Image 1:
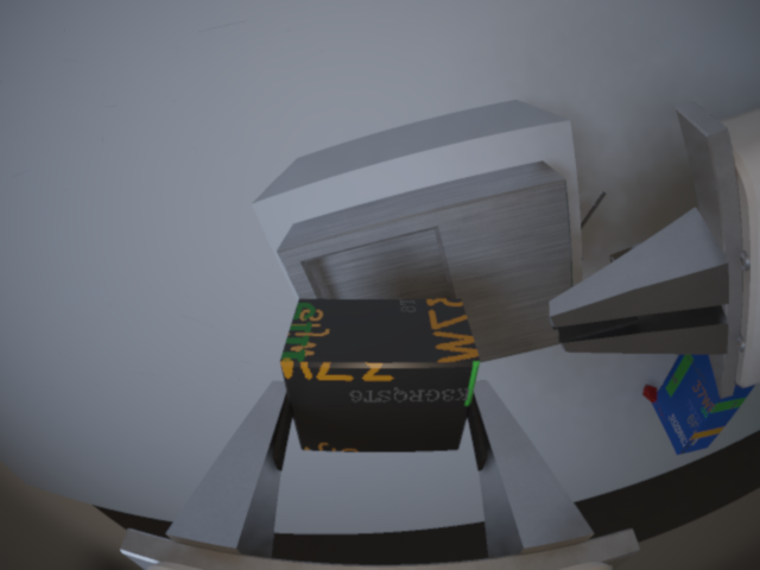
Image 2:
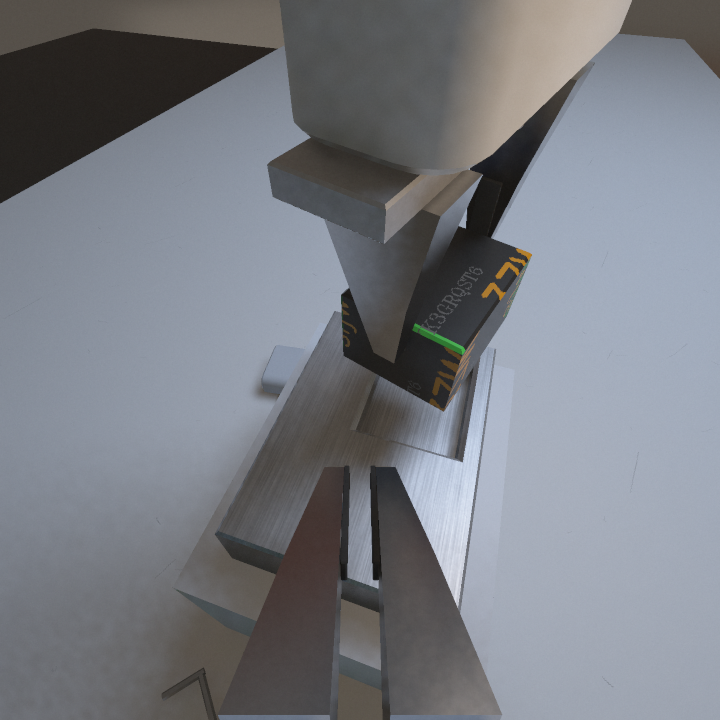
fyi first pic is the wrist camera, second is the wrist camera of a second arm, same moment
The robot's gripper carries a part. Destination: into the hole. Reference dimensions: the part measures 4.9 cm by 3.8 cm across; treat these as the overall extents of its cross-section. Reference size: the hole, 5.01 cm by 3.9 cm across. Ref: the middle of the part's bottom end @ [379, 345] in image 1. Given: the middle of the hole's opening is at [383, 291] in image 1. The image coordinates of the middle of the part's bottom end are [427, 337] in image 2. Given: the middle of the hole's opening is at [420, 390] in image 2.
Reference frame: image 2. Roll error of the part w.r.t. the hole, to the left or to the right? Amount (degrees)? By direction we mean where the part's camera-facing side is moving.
Left, 17°
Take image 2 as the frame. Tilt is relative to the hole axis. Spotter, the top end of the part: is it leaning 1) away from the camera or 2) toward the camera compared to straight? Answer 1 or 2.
2
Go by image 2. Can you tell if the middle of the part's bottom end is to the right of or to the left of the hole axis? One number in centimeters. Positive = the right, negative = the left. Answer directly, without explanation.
-0.13
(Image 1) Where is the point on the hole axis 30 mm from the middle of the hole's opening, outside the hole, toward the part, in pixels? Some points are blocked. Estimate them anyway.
[378, 341]
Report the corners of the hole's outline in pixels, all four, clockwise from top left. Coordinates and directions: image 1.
[306, 264], [434, 231], [455, 316], [340, 339]
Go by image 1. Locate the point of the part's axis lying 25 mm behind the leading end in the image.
[379, 403]
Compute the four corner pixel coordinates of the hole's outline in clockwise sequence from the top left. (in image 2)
[390, 337], [475, 358], [458, 456], [355, 427]
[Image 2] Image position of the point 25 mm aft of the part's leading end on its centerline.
[439, 283]
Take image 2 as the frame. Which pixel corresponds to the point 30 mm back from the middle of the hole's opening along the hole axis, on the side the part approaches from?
[431, 339]
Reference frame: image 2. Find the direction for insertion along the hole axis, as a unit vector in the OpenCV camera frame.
[-0.02, 0.66, 0.75]
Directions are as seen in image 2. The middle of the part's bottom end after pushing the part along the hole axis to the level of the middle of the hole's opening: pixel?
[417, 389]
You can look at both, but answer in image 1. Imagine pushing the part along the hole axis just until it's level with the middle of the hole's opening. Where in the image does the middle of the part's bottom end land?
[384, 293]
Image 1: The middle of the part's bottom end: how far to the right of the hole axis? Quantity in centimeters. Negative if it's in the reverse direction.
0.05
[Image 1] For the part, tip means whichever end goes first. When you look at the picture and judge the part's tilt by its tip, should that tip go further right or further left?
The tip should go further right.
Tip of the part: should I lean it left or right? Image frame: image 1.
Right.
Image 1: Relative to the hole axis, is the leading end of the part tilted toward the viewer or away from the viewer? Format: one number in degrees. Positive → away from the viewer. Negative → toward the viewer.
1
